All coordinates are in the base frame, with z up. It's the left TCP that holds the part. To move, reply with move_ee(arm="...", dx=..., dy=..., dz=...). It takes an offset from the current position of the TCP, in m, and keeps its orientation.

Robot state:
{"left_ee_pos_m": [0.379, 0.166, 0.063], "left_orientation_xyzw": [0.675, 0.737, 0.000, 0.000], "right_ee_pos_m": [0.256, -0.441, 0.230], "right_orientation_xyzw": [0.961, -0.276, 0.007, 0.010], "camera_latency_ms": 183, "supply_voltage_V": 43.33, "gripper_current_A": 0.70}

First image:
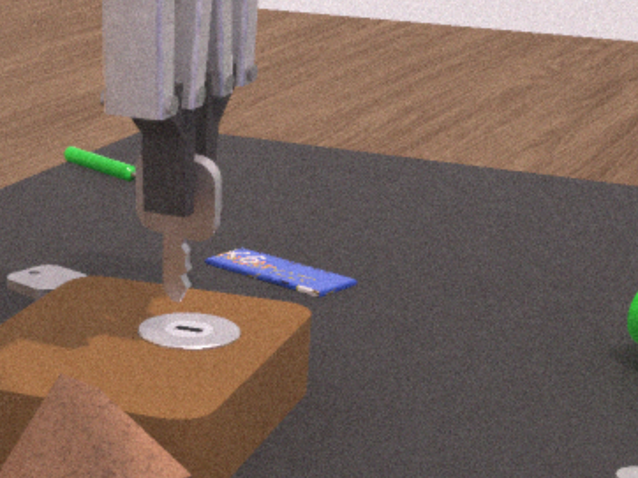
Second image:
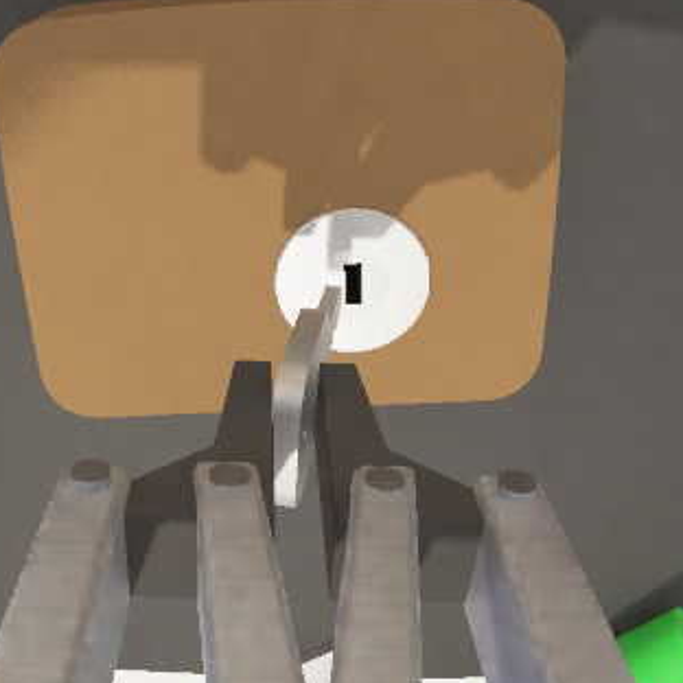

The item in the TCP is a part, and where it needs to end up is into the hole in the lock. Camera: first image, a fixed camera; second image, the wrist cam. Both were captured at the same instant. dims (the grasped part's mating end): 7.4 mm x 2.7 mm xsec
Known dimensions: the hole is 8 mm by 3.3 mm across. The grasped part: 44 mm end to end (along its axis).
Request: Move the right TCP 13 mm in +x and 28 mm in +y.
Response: move_ee(arm="right", dx=0.013, dy=0.028, dz=0.000)
